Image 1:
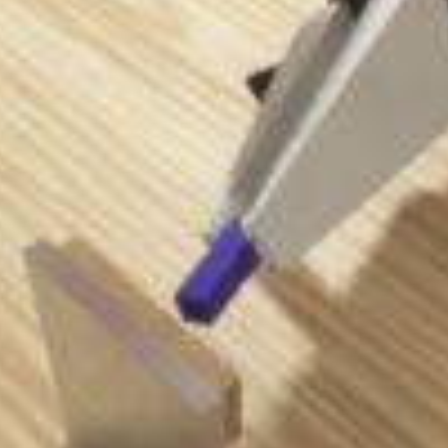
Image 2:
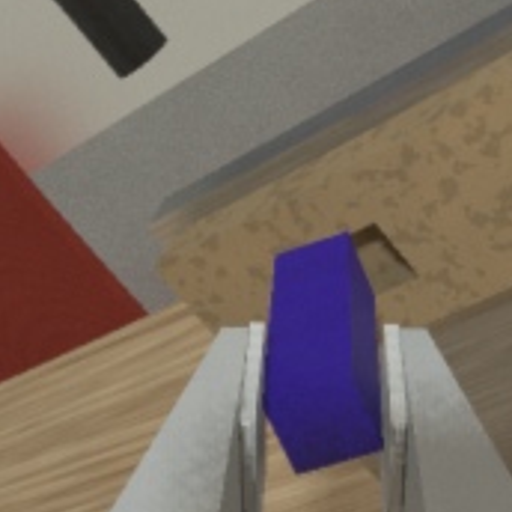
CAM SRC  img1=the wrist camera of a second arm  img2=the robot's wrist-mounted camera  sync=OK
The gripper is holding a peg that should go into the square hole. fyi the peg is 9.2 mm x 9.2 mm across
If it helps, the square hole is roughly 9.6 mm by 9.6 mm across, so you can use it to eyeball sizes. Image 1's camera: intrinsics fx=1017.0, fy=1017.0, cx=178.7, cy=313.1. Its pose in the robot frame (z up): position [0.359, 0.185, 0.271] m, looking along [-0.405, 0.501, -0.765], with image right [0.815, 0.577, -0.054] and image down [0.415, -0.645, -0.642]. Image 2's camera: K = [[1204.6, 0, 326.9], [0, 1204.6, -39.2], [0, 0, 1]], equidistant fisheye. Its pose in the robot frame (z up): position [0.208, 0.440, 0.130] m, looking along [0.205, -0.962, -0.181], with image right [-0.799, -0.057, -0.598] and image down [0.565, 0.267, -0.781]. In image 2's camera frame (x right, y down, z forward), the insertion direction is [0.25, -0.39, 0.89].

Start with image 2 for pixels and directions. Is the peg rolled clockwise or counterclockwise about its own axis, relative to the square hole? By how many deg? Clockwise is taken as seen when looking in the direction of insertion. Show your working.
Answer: Across its tip, its midline runs from [289, 286] to [361, 263]
Matched to the square hole, that would run from [294, 294] to [356, 254]
So it's rolled about 16° clockwise
=> clockwise, 16°

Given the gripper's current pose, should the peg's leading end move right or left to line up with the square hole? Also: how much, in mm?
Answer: right, 4.4 mm

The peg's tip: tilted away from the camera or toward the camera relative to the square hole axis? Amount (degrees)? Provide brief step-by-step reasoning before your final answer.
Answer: Tip at [325, 274]
30 mm back along its center line: [323, 418]
If it were straight, that would be at [250, 452]
The difference has a component of 47.9 px toward the camera
At about 6.53 px/mm, that's 47.9 / 6.53 = 7.3 mm
Its rear end leans asin(7.3 / 30) = 14° that way, so its tip points away from the camera
=> away, 14°

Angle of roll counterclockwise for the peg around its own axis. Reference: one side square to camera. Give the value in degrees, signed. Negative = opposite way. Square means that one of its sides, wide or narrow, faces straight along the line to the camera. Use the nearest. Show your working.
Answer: Across its tip, its midline runs from [289, 286] to [361, 263]
Square to the camera, that would run from [286, 274] to [363, 275]
So it's rolled about 21° counterclockwise
=> 21

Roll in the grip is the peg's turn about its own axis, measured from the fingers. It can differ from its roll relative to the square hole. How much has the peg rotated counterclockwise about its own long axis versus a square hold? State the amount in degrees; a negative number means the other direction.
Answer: 21

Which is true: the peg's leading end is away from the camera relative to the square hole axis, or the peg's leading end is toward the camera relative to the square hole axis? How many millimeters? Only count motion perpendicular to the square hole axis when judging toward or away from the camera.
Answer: toward, 3.1 mm

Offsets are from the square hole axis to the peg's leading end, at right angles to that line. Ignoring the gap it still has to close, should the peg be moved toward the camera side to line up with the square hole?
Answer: No
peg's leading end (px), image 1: [192, 311]
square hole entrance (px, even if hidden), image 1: [167, 342]
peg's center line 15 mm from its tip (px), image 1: [221, 272]
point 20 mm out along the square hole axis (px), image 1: [226, 301]
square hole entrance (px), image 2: [367, 263]
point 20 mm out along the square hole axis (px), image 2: [328, 368]
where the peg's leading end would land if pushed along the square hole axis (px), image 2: [341, 233]
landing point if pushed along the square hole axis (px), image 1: [166, 329]

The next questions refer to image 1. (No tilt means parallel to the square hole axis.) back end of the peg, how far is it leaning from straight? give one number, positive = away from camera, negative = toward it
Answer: +10°

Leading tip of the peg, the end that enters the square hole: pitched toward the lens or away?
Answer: Toward the lens

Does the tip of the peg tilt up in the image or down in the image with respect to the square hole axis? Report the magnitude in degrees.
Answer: down, 15°

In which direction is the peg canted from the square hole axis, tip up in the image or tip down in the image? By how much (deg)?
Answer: down, 15°
